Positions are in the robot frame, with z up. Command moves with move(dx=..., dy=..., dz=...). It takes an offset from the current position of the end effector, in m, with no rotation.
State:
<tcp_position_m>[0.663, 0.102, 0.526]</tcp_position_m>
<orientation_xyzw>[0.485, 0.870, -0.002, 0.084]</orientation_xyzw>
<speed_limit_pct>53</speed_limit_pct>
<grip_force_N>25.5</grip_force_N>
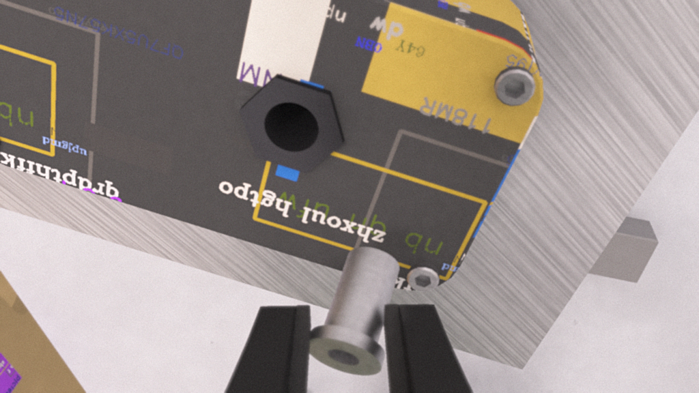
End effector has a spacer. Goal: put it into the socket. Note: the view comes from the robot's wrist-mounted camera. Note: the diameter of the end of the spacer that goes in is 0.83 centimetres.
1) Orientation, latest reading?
[0.485, 0.870, -0.002, 0.084]
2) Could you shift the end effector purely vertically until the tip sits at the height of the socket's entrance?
move(dx=0.000, dy=0.000, dz=-0.011)
